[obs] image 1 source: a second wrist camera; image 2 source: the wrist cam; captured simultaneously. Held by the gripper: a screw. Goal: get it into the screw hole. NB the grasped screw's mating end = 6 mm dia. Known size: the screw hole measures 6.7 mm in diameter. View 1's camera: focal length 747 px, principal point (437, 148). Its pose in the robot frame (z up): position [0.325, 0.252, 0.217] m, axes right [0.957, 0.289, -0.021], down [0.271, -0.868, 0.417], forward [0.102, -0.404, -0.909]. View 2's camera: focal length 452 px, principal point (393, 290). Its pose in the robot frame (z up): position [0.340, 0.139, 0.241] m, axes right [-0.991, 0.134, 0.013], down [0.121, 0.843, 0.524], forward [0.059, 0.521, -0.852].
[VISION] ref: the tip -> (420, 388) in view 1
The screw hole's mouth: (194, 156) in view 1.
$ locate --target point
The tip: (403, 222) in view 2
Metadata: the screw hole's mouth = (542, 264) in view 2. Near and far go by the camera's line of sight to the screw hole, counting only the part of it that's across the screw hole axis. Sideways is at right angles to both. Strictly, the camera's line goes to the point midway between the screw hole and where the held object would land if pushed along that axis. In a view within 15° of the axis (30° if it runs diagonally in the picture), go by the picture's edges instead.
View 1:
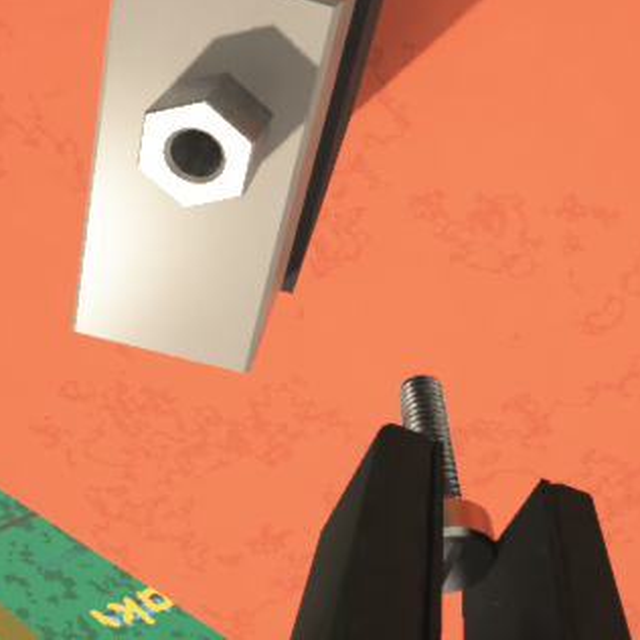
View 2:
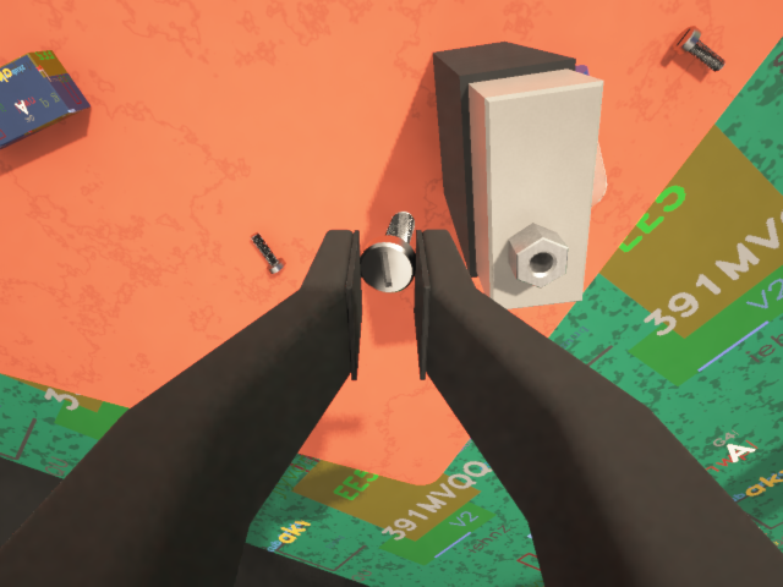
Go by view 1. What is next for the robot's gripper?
Swing the screw's tail end 9.6° to the left, pivoting on its tip. Move the screw 36.9 mm to the left and 20.2 mm nearer to the camera. Then guide it straight in.

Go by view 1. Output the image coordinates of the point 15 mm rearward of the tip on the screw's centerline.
(434, 486)

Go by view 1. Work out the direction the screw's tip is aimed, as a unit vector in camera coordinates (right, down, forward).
[-0.13, -0.48, 0.87]

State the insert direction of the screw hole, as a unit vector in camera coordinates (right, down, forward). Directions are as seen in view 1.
[0.02, -0.42, 0.91]

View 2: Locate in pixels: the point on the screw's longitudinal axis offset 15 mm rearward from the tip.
(393, 249)

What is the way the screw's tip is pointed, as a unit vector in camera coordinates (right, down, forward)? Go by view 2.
[0.16, -0.51, 0.85]

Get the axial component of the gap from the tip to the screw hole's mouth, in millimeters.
7.6 mm

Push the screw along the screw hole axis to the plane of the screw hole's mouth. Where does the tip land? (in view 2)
(402, 210)

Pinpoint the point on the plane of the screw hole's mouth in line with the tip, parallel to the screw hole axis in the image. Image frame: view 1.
(422, 351)

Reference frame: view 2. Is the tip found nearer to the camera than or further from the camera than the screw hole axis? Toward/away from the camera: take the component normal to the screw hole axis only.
Nearer

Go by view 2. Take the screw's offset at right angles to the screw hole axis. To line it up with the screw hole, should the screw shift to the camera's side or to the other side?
the other side
